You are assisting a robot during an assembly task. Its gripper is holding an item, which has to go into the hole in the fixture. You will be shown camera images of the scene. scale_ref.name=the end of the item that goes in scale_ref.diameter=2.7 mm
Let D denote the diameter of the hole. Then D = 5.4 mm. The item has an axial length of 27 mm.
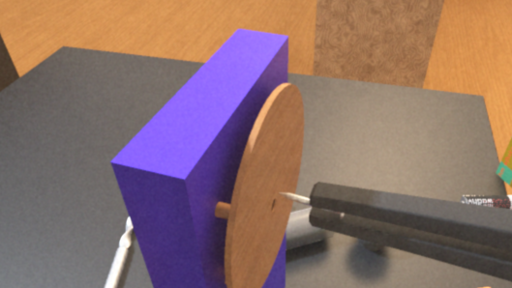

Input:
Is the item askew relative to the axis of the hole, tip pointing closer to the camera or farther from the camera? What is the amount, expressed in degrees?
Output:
Can't tell exactly from this view: somewhere between 17.0 deg closer and 18.0 deg farther. A closer look or another angle would help.
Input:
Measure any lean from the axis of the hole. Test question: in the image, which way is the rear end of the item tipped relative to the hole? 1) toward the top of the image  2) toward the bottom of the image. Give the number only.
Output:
2
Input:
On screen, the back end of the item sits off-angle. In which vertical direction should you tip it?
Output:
Up
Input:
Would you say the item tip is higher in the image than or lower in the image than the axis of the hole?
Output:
Higher
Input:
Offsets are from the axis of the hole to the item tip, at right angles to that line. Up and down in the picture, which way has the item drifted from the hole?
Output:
Up
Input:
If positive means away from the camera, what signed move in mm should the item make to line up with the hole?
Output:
+7.8 mm
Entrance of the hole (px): (273, 205)
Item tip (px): (278, 193)
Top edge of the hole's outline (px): (275, 199)
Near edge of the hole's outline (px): (272, 205)
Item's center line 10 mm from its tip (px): (302, 200)
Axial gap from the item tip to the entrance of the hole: 2.8 mm
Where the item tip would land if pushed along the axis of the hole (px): (272, 191)
